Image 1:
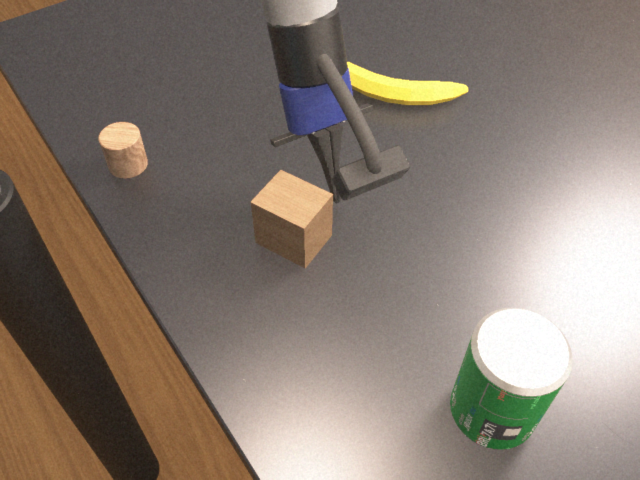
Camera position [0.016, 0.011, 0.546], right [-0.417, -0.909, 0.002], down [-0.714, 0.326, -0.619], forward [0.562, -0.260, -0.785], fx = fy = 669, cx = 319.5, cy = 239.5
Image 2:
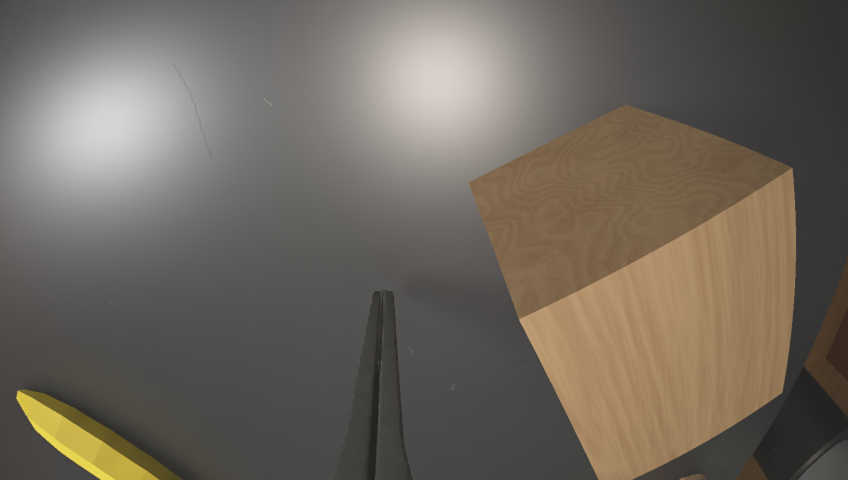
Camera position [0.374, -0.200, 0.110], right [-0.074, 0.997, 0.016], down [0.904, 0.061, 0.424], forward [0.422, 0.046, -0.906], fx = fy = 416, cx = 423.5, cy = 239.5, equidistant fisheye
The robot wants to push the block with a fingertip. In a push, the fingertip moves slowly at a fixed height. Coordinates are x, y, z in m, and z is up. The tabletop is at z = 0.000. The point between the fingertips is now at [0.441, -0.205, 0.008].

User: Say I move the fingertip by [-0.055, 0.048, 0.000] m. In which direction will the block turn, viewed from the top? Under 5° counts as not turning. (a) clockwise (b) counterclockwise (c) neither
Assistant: a
